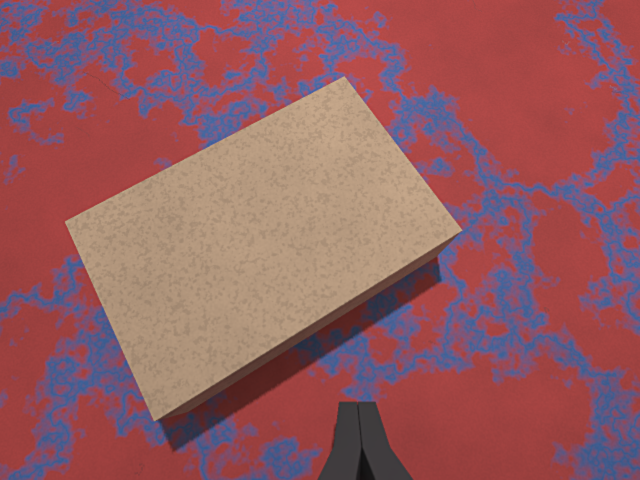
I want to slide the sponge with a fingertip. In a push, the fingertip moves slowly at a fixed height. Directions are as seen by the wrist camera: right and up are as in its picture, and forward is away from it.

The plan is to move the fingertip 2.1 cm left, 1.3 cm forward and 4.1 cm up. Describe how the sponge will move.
It slides along with almost no turn.

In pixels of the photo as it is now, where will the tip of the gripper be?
[289, 281]

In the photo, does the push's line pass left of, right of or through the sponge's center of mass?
Through it
